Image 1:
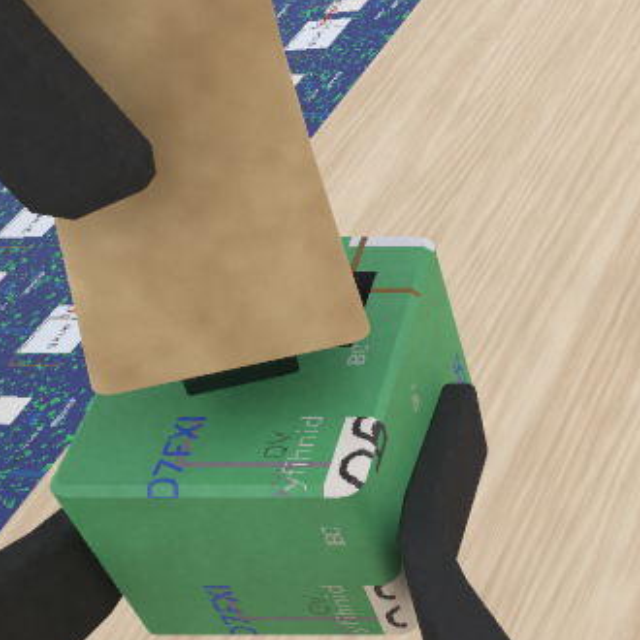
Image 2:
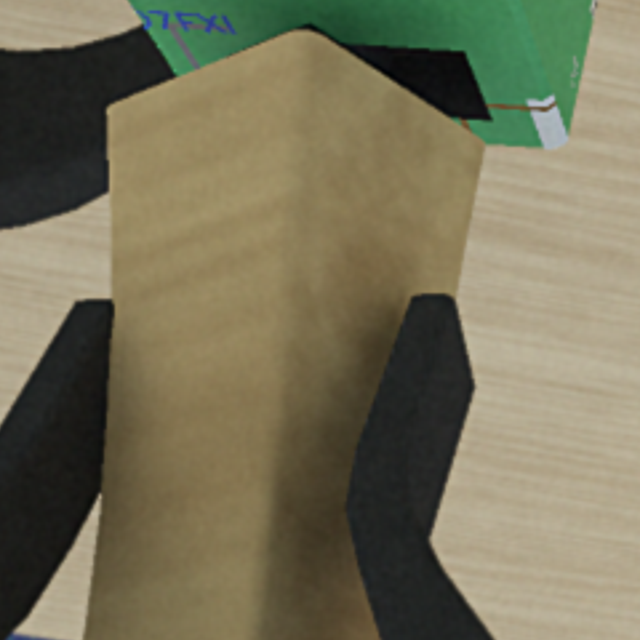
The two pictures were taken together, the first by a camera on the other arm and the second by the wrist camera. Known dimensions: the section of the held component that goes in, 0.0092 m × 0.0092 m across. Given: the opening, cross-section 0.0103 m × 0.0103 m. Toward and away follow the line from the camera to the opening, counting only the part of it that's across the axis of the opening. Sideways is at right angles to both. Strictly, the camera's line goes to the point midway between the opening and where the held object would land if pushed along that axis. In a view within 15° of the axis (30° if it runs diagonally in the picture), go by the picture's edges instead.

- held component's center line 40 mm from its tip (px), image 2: [267, 531]

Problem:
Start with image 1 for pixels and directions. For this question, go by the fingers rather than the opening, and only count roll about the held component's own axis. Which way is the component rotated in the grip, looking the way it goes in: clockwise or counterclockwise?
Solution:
counterclockwise

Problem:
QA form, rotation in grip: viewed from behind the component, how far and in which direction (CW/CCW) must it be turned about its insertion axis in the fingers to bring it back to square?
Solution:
26° CW

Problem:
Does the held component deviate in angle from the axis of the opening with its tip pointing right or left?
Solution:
left

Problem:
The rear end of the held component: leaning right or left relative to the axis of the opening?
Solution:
right

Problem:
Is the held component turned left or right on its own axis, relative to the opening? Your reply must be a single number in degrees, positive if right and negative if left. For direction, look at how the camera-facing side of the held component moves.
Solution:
26
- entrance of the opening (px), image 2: [419, 83]
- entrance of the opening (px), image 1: [310, 308]

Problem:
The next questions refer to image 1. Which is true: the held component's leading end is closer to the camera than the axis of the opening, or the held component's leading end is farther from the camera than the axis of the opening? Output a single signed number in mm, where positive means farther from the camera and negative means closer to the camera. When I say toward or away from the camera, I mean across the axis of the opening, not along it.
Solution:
-4.8

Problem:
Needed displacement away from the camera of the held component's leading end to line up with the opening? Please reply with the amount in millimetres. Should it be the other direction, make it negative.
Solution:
4.8
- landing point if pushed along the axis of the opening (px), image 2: [313, 49]
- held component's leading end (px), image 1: [238, 356]
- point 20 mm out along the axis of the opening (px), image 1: [242, 132]
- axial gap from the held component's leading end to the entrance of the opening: 1.5 mm

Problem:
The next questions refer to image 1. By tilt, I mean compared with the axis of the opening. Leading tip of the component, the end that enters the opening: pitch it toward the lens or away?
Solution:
Away

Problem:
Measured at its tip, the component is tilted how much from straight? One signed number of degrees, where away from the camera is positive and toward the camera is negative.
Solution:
-7°
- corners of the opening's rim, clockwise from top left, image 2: [341, 43], [464, 50], [493, 121], [377, 113]
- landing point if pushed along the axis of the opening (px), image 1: [243, 368]
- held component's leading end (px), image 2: [308, 64]
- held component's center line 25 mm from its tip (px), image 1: [166, 96]
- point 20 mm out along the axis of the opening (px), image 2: [363, 291]
